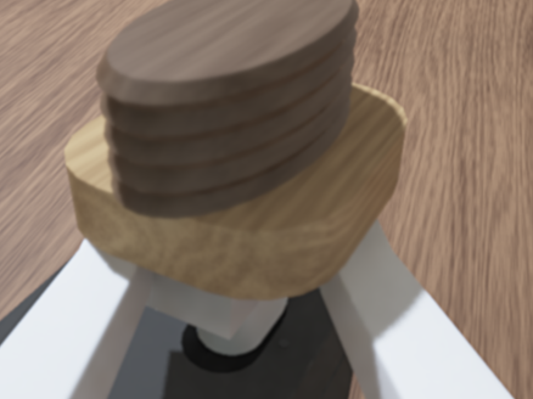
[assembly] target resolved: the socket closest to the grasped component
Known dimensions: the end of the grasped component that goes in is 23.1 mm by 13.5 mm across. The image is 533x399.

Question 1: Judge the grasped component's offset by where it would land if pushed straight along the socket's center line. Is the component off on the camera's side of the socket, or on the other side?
the other side
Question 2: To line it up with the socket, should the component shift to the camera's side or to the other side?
the camera's side
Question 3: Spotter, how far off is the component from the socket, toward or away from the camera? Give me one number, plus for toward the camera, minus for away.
-1 mm
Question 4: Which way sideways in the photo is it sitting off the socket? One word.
right
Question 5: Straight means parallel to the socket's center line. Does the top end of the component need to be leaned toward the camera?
Yes
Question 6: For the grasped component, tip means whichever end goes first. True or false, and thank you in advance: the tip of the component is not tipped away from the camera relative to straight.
True
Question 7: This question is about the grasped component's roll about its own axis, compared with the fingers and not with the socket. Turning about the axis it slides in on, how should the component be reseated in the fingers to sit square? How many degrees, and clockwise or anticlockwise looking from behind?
30 degrees anticlockwise
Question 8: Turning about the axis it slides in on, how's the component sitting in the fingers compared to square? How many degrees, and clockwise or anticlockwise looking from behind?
30 degrees clockwise
